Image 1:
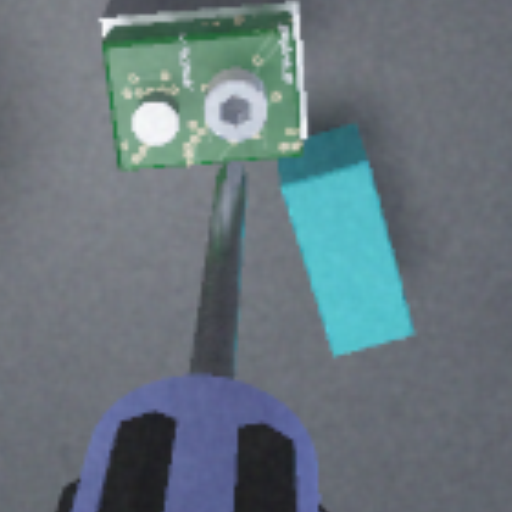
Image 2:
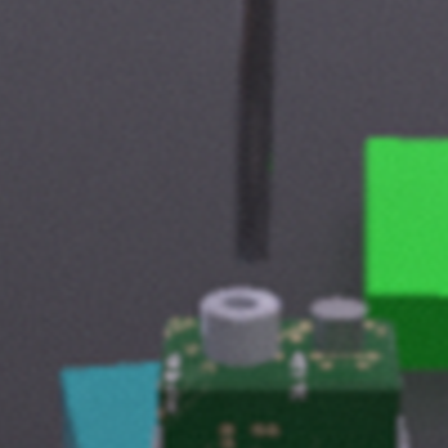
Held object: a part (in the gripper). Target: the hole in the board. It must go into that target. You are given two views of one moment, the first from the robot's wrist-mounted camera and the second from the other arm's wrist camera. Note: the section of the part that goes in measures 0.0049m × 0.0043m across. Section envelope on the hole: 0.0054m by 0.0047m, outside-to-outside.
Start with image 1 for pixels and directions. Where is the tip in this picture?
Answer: (232, 173)

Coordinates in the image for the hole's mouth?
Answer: (235, 111)

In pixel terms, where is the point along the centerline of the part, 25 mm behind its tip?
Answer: (226, 237)

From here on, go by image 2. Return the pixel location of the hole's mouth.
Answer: (240, 302)

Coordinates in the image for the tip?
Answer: (251, 258)

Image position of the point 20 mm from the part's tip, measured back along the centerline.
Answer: (254, 119)

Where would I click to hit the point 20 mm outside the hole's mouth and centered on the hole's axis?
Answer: (238, 157)

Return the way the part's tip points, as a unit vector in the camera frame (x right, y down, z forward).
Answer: [-0.10, 0.89, 0.45]

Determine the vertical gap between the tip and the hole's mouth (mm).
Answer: 2.8

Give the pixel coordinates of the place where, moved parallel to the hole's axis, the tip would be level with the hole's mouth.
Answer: (251, 277)

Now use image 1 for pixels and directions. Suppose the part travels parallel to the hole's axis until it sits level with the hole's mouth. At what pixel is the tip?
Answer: (232, 166)

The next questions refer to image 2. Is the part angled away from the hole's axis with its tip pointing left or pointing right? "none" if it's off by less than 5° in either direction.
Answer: none

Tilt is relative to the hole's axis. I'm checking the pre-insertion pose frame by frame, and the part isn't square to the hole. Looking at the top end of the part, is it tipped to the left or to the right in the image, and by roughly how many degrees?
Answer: To the right, about 2°

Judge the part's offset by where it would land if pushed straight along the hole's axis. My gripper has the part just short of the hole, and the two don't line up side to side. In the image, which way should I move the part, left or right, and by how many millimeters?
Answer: Left, 1.5 mm

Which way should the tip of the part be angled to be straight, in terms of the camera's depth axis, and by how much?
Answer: Toward the camera, 2°

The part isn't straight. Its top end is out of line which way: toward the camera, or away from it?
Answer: toward

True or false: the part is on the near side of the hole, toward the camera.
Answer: False

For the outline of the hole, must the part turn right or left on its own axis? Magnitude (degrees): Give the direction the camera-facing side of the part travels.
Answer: Unclear from this view: probably between 34° left and 4° left. A closer look or another angle would help.

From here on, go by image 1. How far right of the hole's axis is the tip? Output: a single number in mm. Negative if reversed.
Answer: -0.5

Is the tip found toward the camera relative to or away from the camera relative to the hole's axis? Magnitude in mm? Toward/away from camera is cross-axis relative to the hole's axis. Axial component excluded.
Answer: 9.5 mm away

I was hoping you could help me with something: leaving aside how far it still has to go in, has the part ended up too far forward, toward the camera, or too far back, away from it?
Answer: back
